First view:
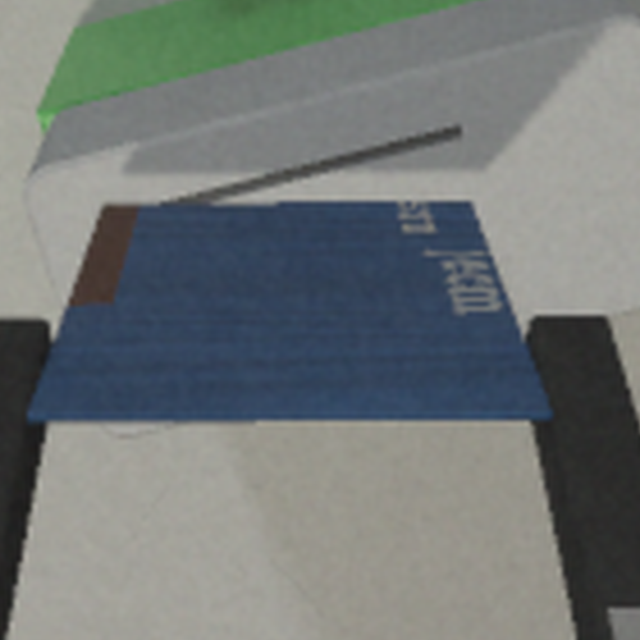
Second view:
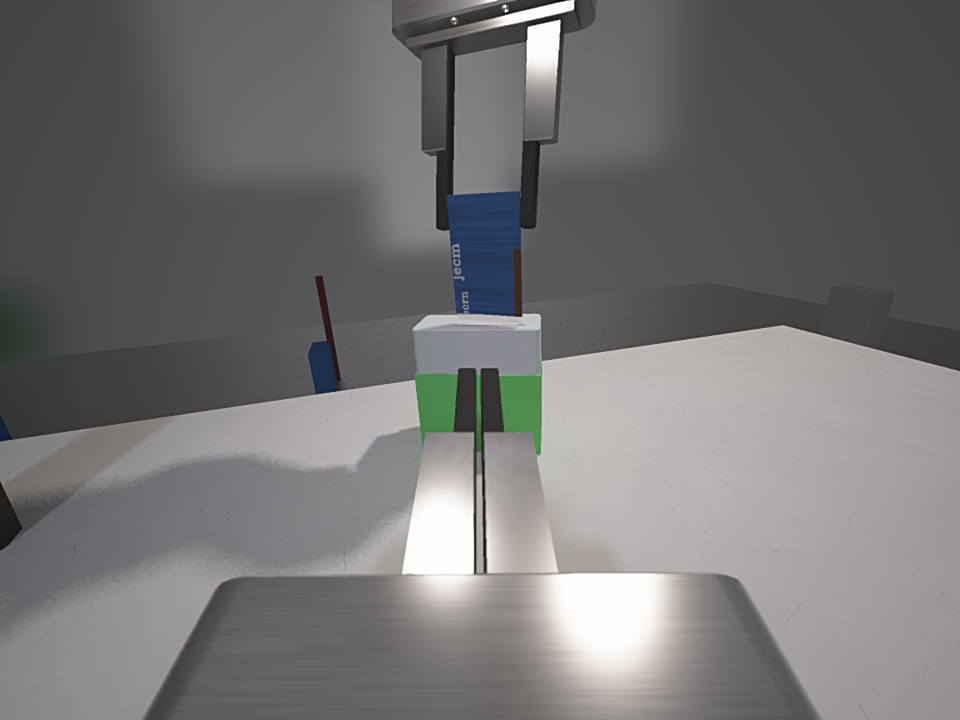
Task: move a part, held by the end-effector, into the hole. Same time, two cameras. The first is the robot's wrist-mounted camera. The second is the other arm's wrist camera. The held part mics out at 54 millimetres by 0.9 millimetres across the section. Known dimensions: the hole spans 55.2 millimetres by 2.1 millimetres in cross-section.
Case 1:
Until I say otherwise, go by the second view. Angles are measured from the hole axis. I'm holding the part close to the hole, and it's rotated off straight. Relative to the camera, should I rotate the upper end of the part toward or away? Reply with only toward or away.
away
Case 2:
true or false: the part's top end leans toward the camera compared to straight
true
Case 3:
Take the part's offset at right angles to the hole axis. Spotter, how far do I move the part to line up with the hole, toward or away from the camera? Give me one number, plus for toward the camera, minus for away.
+2 mm
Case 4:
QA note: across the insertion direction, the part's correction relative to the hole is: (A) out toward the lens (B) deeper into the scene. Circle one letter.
A
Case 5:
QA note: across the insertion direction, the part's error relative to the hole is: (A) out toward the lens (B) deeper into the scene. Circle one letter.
B
